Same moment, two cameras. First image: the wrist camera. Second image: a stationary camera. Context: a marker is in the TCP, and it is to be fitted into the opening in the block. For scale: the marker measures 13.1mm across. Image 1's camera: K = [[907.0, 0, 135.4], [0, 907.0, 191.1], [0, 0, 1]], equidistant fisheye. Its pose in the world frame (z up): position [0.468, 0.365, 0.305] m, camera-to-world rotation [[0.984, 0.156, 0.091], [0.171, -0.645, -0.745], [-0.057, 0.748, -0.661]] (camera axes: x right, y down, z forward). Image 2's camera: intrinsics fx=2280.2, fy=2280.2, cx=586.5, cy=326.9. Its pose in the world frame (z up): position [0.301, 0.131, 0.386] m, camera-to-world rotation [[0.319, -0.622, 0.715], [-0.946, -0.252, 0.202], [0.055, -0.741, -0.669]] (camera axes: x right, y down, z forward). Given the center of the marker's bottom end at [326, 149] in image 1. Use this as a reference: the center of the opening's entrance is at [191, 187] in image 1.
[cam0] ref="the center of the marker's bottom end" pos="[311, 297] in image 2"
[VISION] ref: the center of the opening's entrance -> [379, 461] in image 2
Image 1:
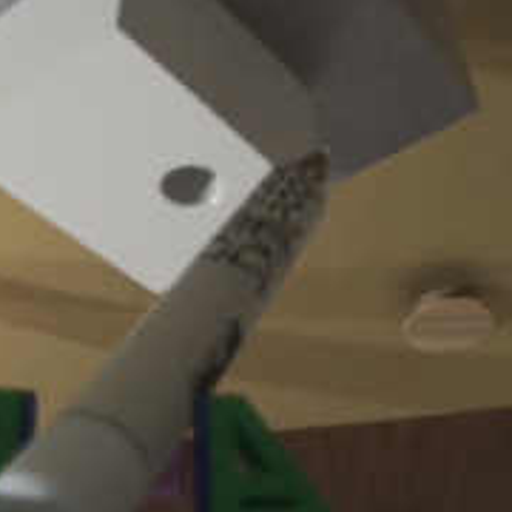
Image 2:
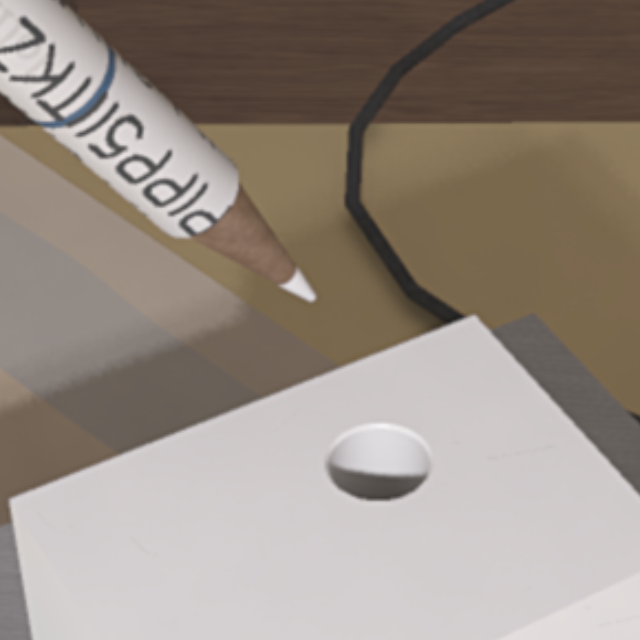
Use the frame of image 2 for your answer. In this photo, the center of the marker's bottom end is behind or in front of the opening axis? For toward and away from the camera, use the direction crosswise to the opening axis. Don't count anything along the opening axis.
Behind

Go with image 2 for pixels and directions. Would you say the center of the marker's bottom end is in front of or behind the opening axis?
Behind

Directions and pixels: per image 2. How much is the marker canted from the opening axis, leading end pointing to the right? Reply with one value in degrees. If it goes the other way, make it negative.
30

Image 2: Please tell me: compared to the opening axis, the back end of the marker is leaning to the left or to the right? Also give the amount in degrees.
Left, 30°

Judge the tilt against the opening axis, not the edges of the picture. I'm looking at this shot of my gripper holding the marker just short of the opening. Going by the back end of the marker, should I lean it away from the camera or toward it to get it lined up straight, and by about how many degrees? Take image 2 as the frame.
Away from the camera, 16°

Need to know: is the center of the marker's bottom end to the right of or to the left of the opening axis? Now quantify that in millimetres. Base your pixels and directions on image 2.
Left, 9 mm

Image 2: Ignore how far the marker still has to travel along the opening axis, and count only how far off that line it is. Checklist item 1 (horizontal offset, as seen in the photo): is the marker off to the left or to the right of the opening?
Left
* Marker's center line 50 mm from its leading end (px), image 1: [263, 237]
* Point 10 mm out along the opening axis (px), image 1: [190, 221]
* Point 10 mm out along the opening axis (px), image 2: [378, 408]
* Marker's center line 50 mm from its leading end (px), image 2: [106, 113]
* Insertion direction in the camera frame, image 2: [-0.05, 0.74, 0.67]
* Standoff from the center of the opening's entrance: 2 mm
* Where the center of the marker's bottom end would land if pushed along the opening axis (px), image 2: [312, 306]
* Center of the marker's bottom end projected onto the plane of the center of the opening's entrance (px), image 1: [325, 143]

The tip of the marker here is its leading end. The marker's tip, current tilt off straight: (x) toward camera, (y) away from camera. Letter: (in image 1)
y

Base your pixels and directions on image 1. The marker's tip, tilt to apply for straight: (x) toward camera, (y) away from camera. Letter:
x

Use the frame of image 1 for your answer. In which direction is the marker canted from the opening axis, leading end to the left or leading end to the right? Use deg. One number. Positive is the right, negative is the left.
17

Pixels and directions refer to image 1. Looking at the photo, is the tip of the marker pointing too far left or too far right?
It's pointing too far right.
